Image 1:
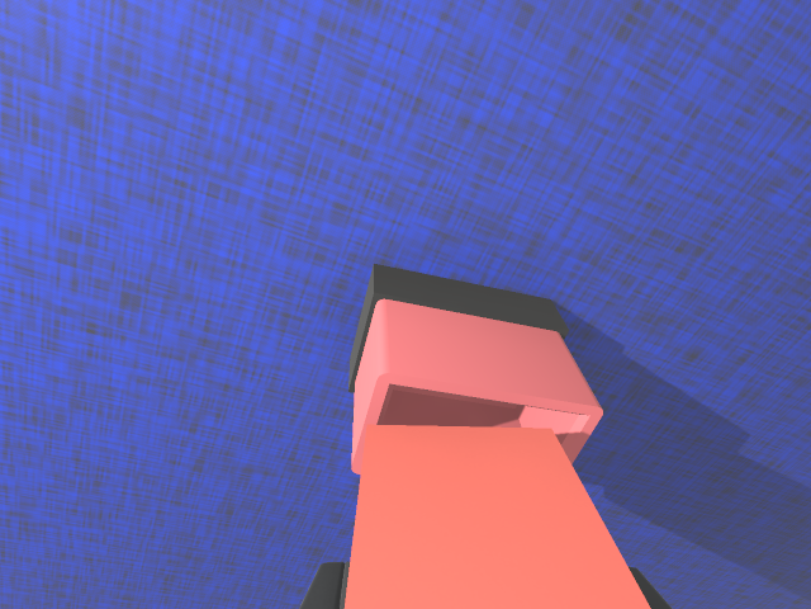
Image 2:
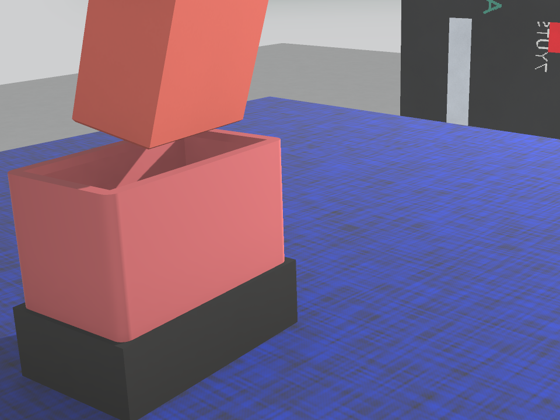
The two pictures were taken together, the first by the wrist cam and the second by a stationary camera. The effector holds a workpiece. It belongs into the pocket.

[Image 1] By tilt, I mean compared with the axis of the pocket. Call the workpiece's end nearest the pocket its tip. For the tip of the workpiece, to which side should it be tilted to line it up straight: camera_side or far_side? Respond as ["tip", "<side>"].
["tip", "camera_side"]
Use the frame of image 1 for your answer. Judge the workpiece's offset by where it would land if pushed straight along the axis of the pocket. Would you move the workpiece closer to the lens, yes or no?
No
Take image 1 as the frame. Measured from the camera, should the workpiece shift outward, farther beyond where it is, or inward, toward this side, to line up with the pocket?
Outward
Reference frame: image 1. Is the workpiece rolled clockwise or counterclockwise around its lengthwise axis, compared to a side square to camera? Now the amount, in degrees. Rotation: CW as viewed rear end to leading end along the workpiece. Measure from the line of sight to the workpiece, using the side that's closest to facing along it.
clockwise, 12°
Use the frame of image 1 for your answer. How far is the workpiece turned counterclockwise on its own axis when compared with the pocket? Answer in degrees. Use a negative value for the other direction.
+12
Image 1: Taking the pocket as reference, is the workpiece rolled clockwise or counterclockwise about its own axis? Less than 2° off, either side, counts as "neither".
counterclockwise
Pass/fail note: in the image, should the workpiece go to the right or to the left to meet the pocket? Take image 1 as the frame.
To the right
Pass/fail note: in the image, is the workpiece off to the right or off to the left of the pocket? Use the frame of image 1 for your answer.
Off to the left
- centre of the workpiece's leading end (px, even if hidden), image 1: (456, 462)
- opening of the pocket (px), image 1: (474, 441)
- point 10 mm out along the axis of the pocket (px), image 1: (480, 467)
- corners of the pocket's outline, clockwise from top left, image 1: (394, 390), (581, 419), (542, 485), (371, 463)
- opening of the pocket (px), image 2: (151, 154)
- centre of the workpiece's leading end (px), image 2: (163, 121)
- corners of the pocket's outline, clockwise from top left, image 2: (33, 170), (183, 129), (257, 140), (110, 186)
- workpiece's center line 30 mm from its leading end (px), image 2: (182, 19)
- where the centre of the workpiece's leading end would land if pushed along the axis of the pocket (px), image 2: (165, 149)
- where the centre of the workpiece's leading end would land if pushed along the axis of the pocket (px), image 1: (452, 441)
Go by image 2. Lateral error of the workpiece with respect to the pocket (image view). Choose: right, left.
Right
